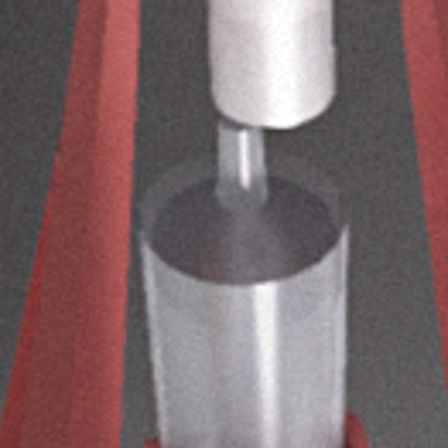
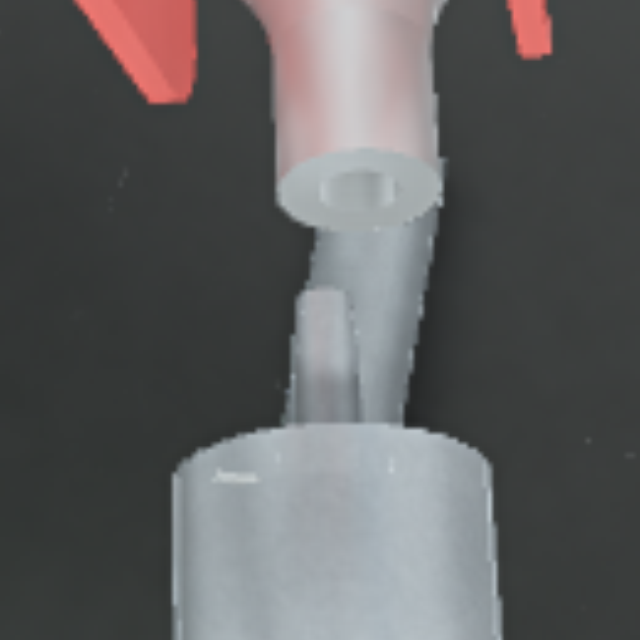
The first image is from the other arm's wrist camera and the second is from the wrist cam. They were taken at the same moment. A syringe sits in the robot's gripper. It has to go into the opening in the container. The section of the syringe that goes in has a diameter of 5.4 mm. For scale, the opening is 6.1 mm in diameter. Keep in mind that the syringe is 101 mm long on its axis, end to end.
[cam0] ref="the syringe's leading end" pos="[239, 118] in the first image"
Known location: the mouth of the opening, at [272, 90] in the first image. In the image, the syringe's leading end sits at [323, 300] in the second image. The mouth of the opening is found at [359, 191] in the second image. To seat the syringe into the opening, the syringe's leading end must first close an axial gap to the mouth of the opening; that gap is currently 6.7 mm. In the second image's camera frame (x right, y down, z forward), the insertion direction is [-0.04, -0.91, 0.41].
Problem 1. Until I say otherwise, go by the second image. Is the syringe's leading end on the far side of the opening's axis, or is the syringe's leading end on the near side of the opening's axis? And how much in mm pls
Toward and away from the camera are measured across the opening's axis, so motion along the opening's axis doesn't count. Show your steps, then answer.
The second image: tip at [323, 300], opening at [359, 191]
The first image: tip at [239, 118], opening at [272, 90]
Let g be the gap along the axis, d the offset away from the second image's camera, and s the offset to the right in the second image
s ≈ -3.1 mm
In the second image it looks 8.0 mm out along the axis: 0.86 g + 0.51 d + 0.01 s = 8.0
In the first image it looks 3.0 mm out along the axis: 0.8 g - 0.59 d - 0.08 s = 3.0
Solving: g = 6.7 mm, d = 4.4 mm
=> 4.4 mm to the far side
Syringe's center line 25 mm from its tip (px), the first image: [245, 276]
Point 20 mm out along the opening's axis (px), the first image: [278, 231]
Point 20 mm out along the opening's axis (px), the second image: [372, 435]
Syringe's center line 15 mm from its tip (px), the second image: [331, 488]
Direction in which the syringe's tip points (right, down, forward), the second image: [-0.04, -0.93, 0.37]
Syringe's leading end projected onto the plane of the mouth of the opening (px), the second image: [320, 223]
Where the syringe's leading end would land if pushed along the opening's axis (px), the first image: [236, 69]
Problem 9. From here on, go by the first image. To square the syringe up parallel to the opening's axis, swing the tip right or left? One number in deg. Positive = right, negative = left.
-1
